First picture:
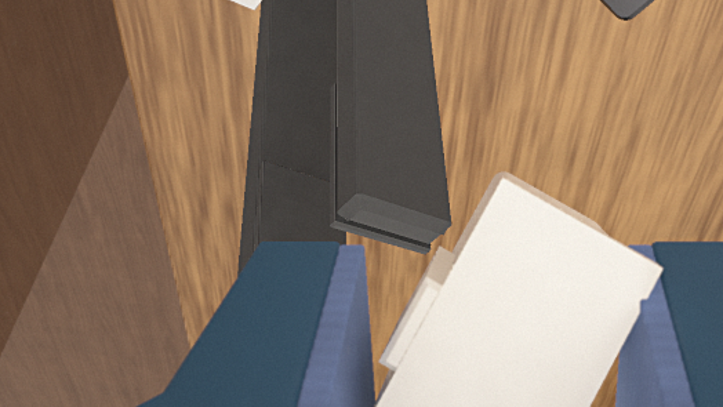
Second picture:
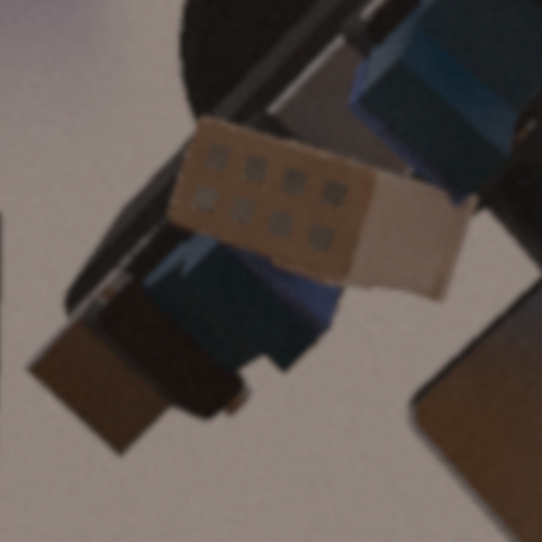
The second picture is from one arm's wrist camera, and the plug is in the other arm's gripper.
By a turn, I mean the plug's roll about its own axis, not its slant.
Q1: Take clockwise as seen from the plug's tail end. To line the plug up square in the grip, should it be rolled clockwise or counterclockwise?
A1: Counterclockwise
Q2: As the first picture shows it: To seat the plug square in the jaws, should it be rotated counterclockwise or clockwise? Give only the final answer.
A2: Counterclockwise
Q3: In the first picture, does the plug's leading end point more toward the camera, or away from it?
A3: Away
